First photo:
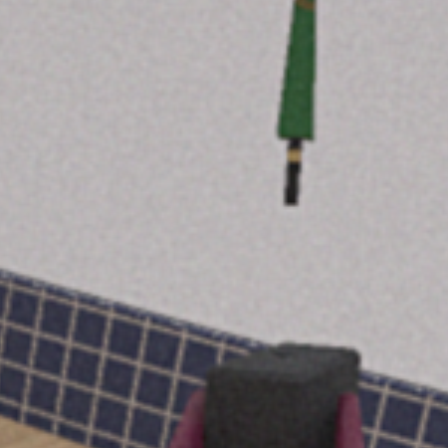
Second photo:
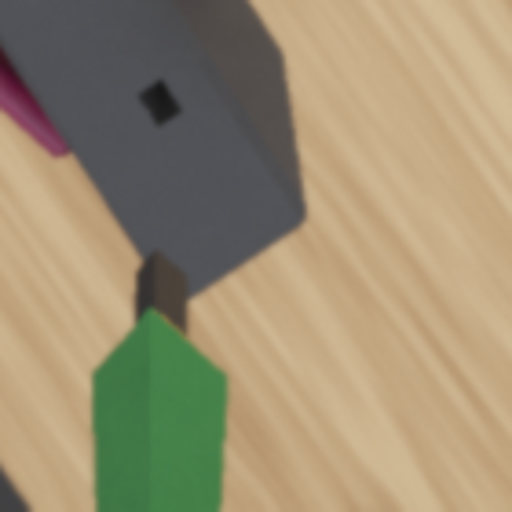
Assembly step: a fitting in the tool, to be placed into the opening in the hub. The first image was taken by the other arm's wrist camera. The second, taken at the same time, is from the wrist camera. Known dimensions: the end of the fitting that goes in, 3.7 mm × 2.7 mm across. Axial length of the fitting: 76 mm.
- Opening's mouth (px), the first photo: [281, 354]
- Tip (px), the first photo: [291, 205]
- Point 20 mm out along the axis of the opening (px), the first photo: [286, 251]
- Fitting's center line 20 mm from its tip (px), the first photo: [298, 102]
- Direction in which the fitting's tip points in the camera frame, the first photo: [-0.07, 1.00, 0.05]
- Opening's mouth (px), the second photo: [159, 103]
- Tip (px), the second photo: [161, 272]
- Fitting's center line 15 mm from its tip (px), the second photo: [159, 392]
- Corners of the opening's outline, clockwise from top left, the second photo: [136, 95], [161, 78], [183, 111], [158, 128]
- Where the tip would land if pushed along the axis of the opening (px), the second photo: [166, 115]
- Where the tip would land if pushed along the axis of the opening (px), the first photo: [283, 353]

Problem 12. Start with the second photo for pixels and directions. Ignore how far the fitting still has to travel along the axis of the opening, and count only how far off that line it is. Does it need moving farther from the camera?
No.

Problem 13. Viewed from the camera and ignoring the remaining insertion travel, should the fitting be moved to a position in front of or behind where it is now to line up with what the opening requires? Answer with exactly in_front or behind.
in_front

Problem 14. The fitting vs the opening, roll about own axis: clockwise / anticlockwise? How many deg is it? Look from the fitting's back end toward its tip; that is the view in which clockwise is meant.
14.4° anticlockwise

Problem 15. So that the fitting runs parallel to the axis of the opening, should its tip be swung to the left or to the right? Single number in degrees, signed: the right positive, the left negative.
0.8

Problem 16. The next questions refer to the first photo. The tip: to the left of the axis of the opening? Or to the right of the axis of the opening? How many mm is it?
0.5 mm right
